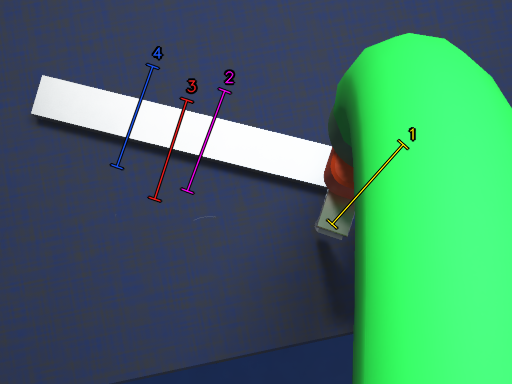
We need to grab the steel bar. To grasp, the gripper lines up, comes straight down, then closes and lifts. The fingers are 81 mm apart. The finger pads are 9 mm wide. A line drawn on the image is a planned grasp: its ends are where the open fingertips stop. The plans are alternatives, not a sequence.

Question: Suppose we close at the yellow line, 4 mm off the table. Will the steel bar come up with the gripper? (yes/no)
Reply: no

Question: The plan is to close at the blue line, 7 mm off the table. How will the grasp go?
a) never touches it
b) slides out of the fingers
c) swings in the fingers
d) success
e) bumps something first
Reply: c
